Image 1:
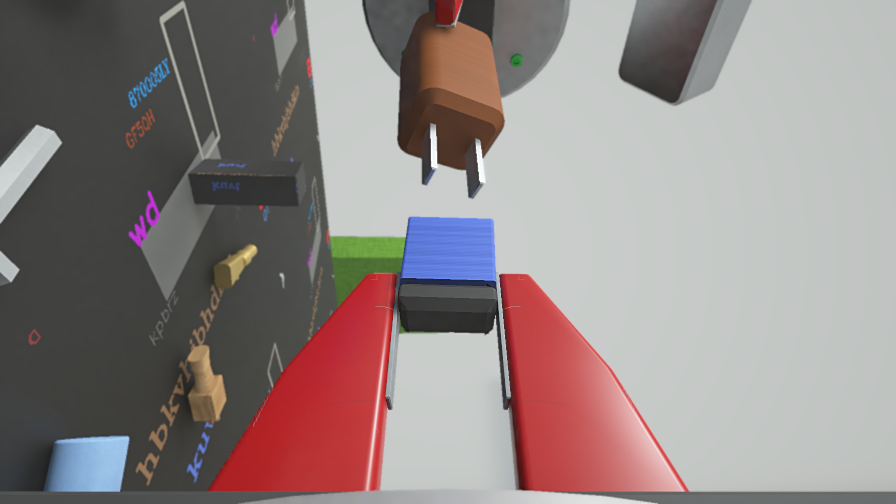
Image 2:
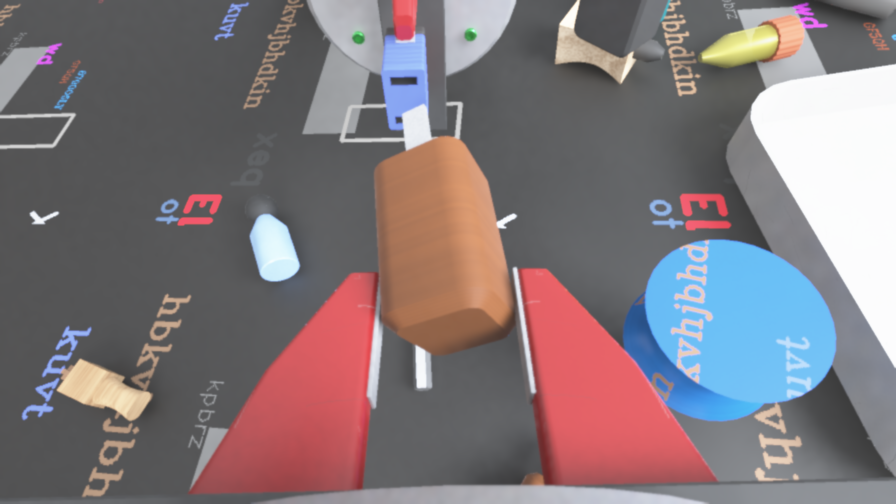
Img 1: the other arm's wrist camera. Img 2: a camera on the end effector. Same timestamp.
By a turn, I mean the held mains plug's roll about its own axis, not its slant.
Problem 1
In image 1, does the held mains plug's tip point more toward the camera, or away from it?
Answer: Toward
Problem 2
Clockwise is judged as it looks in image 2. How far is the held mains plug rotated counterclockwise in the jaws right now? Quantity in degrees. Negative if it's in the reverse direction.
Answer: 24
